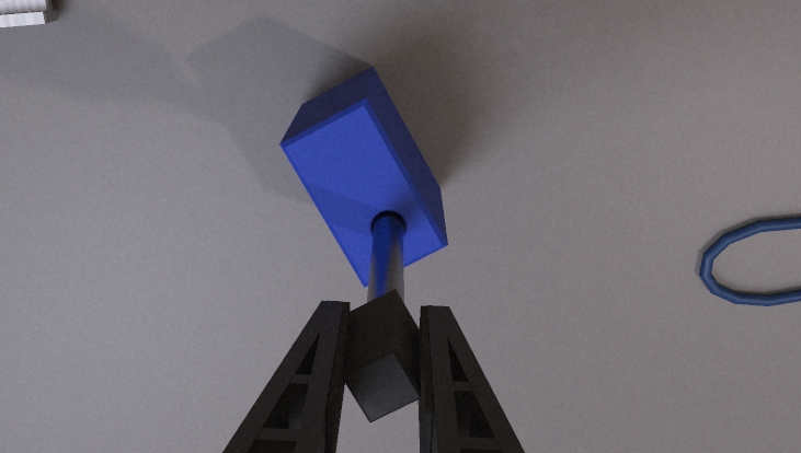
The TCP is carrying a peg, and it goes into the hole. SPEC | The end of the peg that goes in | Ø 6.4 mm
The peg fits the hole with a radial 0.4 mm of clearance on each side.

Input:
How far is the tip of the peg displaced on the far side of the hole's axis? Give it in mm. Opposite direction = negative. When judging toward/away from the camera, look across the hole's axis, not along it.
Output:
0
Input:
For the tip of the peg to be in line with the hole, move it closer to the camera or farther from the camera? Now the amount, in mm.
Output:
0 mm
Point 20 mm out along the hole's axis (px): [386, 259]
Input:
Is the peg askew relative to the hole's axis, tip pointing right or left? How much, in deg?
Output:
0 degrees
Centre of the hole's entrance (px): [388, 227]
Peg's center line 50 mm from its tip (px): [384, 326]
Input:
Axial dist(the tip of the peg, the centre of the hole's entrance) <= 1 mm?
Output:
Yes
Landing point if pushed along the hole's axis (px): [388, 228]
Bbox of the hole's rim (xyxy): [371, 211, 405, 243]
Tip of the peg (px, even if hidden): [388, 228]
